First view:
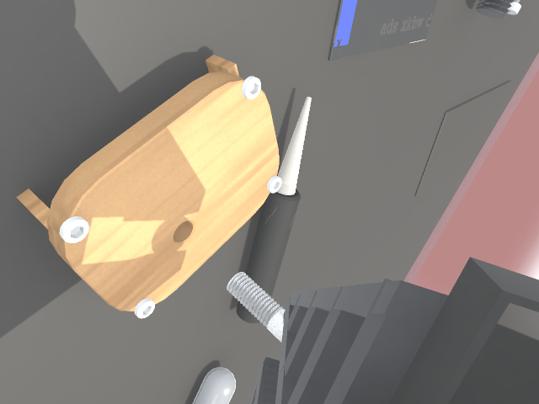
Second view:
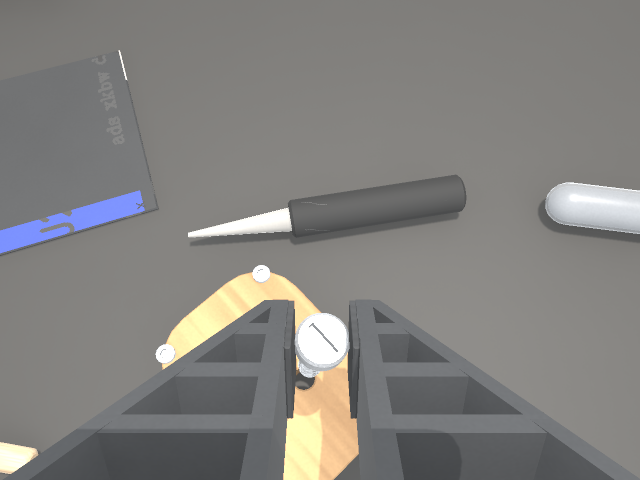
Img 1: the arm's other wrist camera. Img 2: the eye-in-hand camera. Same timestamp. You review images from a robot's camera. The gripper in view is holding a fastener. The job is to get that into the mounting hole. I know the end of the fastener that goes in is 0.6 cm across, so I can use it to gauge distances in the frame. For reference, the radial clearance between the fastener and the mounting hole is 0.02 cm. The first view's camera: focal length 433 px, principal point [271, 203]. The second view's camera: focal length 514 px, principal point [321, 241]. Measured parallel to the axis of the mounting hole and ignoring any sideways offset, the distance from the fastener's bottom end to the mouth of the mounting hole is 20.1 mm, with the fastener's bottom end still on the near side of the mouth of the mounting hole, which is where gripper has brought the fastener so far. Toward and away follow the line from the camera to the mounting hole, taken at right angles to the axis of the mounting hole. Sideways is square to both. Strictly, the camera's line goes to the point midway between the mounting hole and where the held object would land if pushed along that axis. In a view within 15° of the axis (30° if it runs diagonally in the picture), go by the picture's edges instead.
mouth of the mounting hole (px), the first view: [184, 232]
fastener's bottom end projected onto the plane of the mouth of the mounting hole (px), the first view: [182, 239]
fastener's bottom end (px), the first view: [235, 280]
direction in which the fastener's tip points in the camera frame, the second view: [-0.12, 0.42, 0.90]
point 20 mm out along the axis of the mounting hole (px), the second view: [301, 366]
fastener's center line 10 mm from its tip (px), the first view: [264, 308]

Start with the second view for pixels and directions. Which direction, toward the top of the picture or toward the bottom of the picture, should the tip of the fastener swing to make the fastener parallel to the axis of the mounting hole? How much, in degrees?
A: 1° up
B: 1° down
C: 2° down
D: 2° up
D

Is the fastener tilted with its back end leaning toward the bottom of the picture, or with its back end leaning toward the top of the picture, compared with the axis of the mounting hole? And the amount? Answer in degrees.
2° up
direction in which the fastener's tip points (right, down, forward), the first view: [-0.71, -0.55, 0.44]

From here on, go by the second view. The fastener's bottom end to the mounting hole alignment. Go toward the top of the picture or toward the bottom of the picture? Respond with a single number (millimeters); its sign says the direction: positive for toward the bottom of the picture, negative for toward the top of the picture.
0.1
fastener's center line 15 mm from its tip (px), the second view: [316, 352]
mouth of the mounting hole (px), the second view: [303, 378]
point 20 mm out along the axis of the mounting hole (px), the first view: [237, 273]

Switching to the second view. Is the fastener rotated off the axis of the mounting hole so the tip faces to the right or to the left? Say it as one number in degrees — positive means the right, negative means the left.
-7

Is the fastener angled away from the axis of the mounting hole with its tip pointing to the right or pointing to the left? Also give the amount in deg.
7° left
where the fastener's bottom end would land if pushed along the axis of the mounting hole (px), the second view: [311, 377]
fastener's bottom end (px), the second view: [309, 366]
